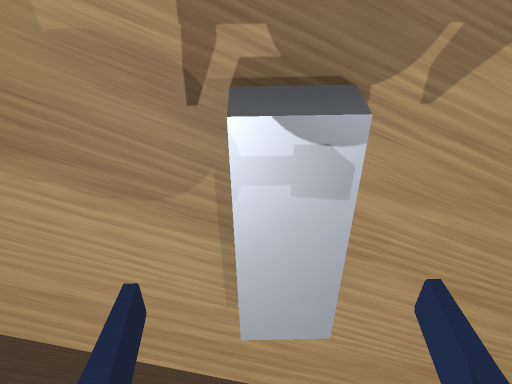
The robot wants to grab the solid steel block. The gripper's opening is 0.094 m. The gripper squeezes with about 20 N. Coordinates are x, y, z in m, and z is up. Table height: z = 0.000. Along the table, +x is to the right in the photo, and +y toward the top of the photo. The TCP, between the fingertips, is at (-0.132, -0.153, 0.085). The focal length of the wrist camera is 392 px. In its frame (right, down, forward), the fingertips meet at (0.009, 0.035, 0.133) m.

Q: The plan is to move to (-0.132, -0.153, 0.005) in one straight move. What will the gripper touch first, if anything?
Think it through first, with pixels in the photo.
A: Path of the gripper's tip: (281, 295) to (270, 163)
Height above the table: 0.085 m to 0.005 m
Nothing is in the way.
Answer: Nothing

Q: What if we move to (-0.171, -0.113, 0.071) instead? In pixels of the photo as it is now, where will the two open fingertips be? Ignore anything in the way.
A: (1, 179) and (310, 176)

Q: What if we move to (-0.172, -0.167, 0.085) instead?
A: (38, 323) and (300, 319)

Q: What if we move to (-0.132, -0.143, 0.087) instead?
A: (137, 285) and (430, 281)

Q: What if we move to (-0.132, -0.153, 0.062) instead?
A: (155, 247) and (398, 244)
